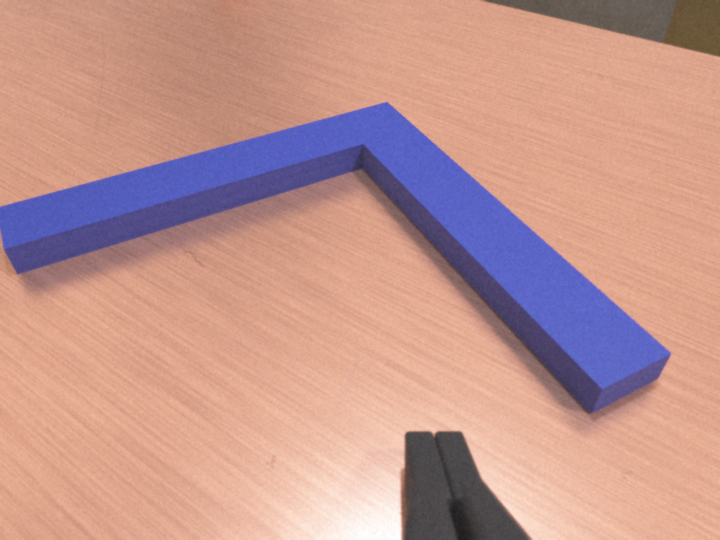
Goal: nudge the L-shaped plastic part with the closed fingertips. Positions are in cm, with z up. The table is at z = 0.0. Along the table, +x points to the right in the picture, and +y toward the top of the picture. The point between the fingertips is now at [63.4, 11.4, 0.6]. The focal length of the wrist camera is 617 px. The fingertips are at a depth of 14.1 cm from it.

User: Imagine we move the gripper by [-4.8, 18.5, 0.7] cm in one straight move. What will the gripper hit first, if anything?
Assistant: The L-shaped plastic part

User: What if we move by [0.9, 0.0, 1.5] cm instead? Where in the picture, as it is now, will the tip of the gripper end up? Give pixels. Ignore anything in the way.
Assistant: [480, 425]

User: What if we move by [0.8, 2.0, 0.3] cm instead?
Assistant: [460, 381]

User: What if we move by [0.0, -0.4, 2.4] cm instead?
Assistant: [444, 418]

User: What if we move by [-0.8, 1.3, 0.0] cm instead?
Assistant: [397, 414]
